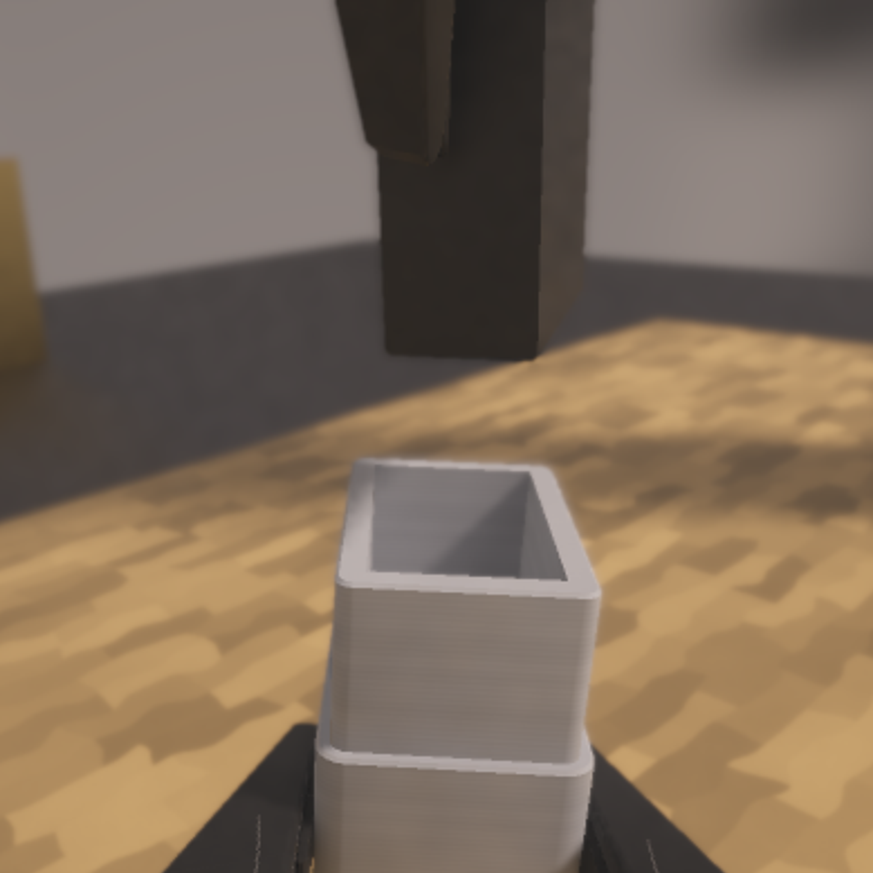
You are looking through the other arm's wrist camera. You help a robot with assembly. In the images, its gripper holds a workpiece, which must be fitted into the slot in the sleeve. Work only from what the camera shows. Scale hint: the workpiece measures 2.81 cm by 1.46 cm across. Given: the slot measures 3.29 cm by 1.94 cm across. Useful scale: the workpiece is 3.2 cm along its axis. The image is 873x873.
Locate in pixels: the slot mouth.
[458, 515]

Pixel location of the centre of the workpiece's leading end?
[492, 323]

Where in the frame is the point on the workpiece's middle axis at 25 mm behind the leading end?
[493, 59]

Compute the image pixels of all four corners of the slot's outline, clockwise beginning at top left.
[375, 464], [530, 471], [568, 581], [366, 571]

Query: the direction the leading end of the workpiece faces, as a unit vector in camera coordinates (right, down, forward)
[0.06, 0.90, 0.43]

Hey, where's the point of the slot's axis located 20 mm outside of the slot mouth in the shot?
[472, 334]

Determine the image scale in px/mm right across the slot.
9.1

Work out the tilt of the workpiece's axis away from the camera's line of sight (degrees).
76°

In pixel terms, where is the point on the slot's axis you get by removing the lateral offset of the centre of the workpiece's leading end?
[473, 325]

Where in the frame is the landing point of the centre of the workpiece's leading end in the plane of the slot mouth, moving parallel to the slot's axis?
[476, 510]

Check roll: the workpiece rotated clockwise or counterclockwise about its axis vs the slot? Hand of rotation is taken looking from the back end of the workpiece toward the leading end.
Clockwise

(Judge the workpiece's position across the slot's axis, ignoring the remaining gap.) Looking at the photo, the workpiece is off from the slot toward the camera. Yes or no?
No

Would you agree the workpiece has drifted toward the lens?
No

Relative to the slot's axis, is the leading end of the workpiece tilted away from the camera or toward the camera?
Away

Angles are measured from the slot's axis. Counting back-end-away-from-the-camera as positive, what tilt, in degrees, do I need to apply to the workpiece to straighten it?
4 degrees

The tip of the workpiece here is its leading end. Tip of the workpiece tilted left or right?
Right

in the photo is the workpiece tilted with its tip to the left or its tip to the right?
right

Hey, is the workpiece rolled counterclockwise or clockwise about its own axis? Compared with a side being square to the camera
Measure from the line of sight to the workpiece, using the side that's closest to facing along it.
Clockwise

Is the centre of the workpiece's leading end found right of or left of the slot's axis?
Right

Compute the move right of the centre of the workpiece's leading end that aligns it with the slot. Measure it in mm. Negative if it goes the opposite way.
-2.0

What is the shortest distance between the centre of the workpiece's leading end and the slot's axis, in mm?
2.7 mm
